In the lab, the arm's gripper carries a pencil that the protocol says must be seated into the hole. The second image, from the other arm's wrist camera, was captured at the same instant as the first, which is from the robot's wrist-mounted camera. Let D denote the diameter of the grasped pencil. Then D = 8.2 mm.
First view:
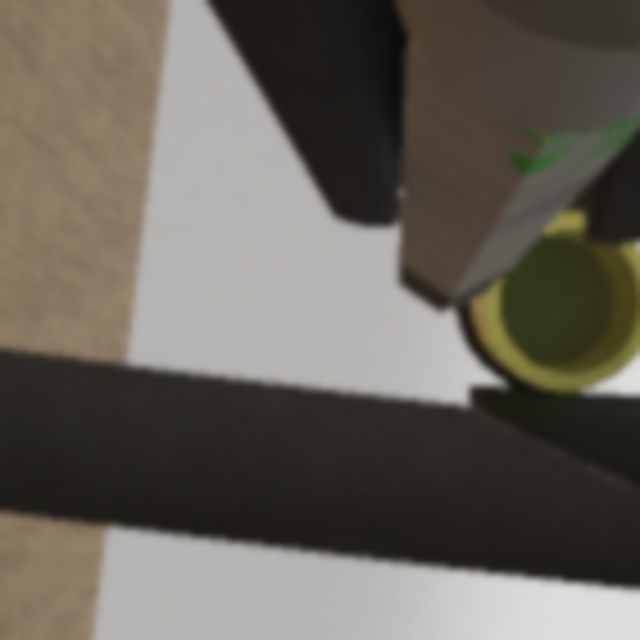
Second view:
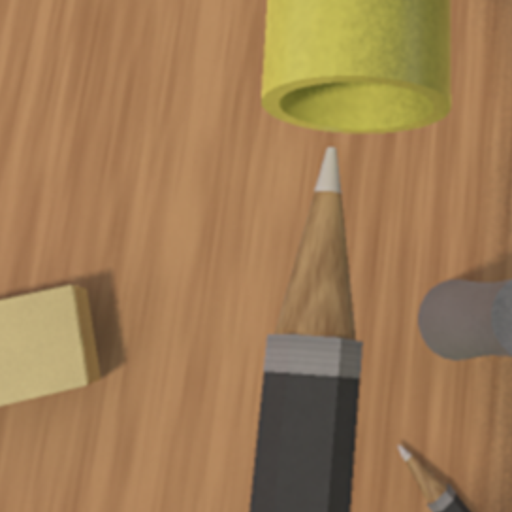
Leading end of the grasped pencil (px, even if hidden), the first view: (439, 273)
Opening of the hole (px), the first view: (570, 301)
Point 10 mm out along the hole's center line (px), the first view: (580, 302)
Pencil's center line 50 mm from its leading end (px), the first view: (458, 224)
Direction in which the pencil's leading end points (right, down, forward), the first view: [-0.04, -0.10, 0.99]
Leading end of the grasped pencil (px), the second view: (331, 148)
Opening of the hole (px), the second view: (356, 107)
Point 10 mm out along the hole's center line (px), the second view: (352, 234)
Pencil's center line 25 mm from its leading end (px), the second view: (306, 442)
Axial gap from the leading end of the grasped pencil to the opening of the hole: 0.4 mm
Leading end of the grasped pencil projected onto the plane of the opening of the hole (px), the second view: (332, 143)
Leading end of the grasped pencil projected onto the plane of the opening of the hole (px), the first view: (439, 273)
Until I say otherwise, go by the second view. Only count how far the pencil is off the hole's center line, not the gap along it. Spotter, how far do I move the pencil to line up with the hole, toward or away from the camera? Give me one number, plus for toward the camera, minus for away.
+11.1 mm
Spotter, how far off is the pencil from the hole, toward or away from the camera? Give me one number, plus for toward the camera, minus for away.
-11.1 mm
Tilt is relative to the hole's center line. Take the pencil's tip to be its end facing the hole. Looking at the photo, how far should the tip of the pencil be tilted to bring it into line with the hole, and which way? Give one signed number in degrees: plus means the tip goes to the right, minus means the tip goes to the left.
-2.8°
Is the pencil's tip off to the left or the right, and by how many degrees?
The right, 2.8°
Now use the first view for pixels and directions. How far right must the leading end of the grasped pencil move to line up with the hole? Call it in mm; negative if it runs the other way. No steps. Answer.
11.0
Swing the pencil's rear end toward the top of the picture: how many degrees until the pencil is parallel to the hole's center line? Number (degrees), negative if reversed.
-2.8
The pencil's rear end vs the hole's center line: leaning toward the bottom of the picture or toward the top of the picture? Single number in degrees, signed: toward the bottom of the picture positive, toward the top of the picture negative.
-2.8
